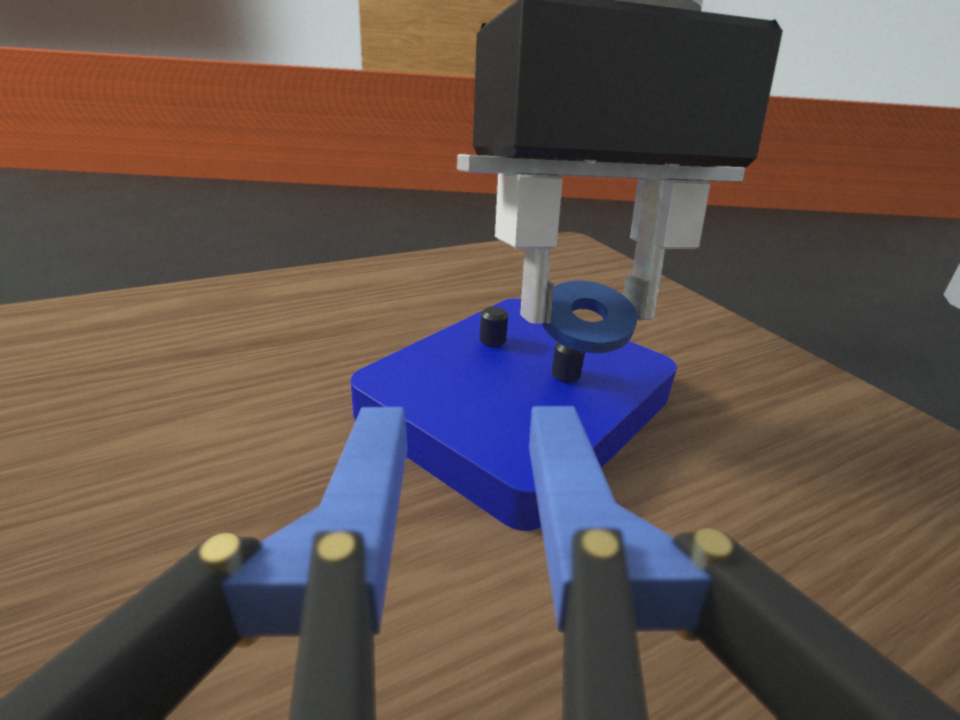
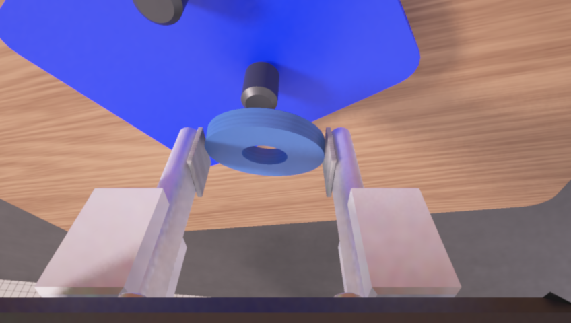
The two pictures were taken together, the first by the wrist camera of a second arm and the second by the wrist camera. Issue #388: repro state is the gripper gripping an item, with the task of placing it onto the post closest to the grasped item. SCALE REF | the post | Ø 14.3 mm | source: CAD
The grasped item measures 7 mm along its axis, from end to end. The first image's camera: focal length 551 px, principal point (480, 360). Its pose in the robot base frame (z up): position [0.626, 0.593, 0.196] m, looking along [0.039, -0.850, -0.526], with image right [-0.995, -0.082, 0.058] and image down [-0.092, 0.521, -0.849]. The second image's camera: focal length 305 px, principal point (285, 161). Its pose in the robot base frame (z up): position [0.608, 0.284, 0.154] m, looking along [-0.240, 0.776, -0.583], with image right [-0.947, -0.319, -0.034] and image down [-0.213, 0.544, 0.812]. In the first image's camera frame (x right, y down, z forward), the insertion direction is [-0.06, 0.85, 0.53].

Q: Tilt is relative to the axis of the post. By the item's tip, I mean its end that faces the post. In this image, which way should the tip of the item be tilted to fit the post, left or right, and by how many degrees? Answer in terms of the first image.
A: Right, 4 degrees

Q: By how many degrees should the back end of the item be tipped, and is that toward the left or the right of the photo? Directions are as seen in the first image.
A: 4°, toward the left.

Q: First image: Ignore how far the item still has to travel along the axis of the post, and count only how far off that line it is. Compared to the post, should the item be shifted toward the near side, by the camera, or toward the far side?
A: Toward the far side, 2 mm.

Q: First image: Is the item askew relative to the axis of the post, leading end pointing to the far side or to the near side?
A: far side
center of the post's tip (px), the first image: (571, 343)
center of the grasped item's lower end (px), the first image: (586, 320)
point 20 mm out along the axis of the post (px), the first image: (577, 304)
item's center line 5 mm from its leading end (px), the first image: (588, 312)
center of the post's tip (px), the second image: (258, 104)
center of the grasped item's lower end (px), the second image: (266, 139)
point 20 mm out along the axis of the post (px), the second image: (253, 145)
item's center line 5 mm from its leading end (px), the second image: (265, 151)
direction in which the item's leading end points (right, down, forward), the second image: [0.07, -0.92, 0.38]
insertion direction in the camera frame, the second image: [0.03, -0.81, 0.58]
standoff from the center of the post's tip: 14 mm
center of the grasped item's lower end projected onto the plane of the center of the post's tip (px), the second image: (268, 112)
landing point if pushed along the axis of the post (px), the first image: (581, 347)

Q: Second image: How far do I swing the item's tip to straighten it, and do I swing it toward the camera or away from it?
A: 13°, away from the camera

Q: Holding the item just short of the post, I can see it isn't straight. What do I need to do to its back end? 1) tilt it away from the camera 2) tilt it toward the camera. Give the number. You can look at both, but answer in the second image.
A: 2
